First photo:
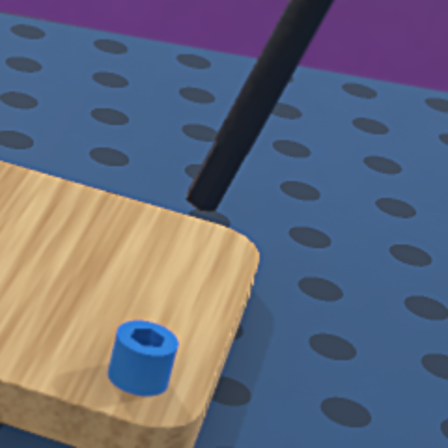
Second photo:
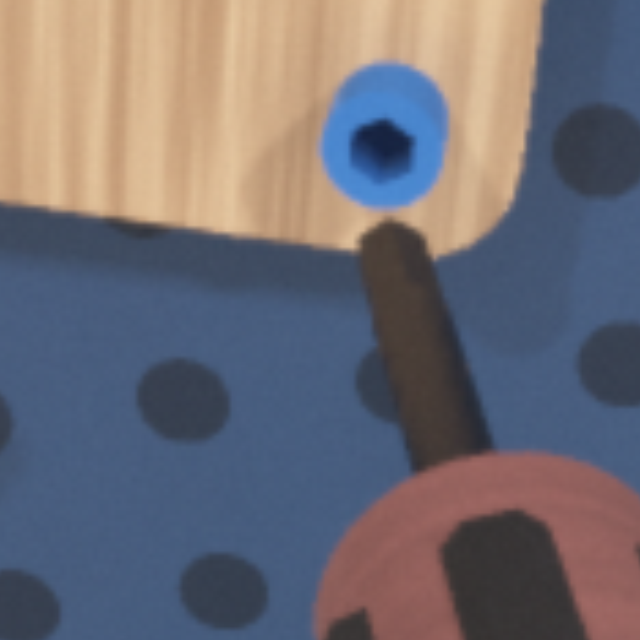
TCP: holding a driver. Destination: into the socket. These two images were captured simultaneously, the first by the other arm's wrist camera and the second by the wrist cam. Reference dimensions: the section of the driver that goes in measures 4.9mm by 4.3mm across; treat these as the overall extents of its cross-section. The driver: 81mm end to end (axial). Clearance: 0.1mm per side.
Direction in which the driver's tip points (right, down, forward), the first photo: [-0.35, 0.77, 0.53]
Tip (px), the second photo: (390, 250)
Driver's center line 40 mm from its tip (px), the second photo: (492, 585)
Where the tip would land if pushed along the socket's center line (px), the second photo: (417, 136)
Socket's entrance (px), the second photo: (381, 151)
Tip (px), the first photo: (200, 203)
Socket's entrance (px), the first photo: (147, 337)
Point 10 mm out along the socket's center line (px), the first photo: (162, 277)
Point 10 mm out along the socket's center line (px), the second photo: (368, 200)

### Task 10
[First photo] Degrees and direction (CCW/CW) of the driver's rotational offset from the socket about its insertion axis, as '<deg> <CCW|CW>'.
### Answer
8.6 CCW
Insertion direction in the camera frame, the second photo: [0.00, -0.54, 0.84]
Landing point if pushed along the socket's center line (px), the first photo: (166, 337)
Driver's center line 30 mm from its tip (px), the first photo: (300, 21)

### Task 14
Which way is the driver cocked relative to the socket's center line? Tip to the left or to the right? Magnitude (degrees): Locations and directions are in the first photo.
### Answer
Left, 12.7°
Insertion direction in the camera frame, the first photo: [-0.15, 0.88, 0.45]

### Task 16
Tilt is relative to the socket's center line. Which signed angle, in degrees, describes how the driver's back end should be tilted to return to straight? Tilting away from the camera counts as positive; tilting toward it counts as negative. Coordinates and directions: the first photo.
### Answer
+4.1°

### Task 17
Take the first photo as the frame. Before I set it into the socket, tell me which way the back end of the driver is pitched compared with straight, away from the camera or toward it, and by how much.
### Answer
Toward the camera by 4.1°

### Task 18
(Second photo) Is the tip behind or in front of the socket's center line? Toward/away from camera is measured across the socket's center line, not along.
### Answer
In front

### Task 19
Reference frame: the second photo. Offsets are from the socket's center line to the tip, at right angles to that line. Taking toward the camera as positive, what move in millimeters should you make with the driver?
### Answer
-1.8 mm
